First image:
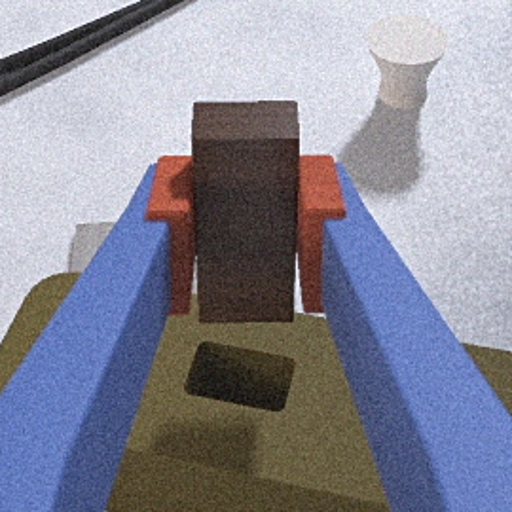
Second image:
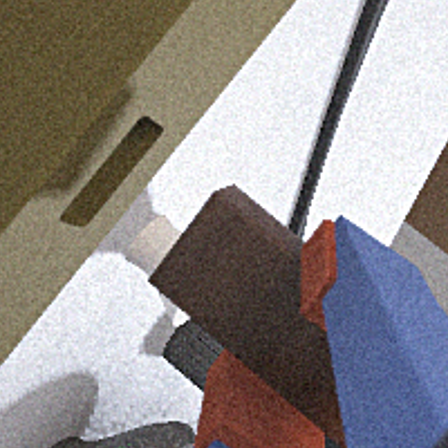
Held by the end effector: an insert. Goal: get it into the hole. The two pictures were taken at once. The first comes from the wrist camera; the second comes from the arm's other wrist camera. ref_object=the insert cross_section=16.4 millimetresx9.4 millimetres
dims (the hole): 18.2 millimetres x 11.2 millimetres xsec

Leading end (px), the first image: [246, 301]
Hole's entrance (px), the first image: [240, 375]
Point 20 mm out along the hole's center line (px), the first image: [235, 302]
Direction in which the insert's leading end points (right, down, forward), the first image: [-0.01, 0.85, 0.53]
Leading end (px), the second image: [191, 231]
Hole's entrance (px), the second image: [113, 172]
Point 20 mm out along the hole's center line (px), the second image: [221, 262]
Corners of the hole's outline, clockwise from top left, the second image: [143, 113], [165, 128], [84, 228], [56, 220]
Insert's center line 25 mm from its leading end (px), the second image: [327, 346]
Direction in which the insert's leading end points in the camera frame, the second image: [-0.77, -0.62, 0.16]
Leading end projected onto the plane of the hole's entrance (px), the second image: [127, 178]
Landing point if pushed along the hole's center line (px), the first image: [248, 345]
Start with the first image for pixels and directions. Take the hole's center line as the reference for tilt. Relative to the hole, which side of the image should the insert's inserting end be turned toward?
Right
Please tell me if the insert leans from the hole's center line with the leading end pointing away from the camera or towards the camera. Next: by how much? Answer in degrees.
Towards, 3°
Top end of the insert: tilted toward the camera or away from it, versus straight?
Away
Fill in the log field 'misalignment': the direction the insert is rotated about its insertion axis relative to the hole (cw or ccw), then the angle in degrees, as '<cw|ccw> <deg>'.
ccw 15
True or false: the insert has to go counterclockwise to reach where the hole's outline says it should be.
False.
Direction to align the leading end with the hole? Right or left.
Left
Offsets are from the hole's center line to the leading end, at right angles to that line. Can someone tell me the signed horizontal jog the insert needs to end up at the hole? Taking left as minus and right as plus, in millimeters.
-1.8 mm
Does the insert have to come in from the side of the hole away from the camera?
Yes
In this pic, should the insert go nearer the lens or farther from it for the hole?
Nearer
